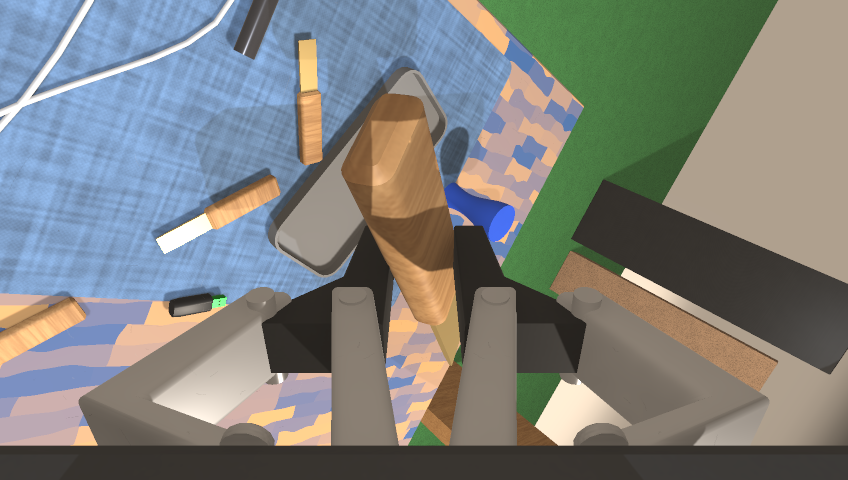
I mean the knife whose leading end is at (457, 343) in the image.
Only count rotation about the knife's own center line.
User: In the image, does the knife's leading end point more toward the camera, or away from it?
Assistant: Away
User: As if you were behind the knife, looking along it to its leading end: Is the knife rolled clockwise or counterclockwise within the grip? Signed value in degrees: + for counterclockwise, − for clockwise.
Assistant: -19
